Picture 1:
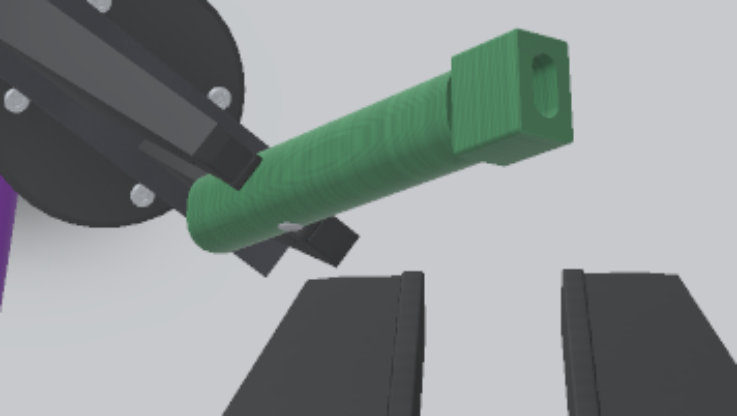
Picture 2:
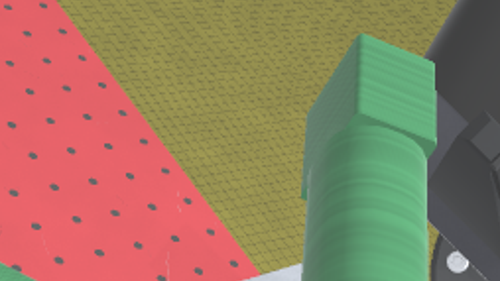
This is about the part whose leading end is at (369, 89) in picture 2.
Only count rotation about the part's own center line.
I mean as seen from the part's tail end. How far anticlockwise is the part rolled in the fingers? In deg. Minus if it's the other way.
-27
